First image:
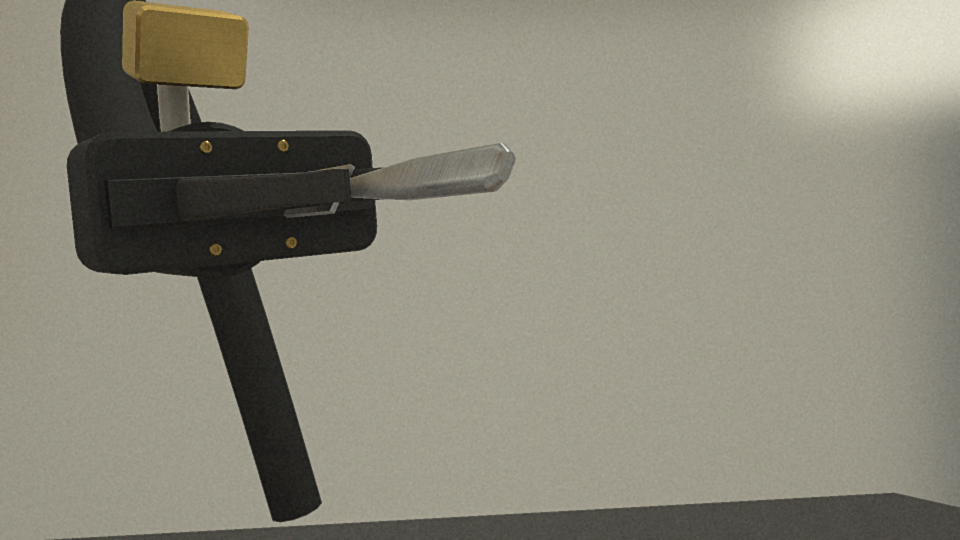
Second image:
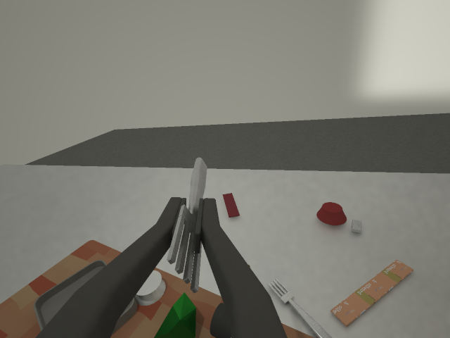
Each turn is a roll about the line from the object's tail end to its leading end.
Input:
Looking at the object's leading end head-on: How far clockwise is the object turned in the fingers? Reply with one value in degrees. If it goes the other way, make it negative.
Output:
+32
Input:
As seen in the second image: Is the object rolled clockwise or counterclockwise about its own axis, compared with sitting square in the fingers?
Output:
Counterclockwise
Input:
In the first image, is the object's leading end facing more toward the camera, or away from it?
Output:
Toward
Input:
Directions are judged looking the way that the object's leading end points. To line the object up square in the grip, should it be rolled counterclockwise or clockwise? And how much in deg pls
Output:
Clockwise, 32°
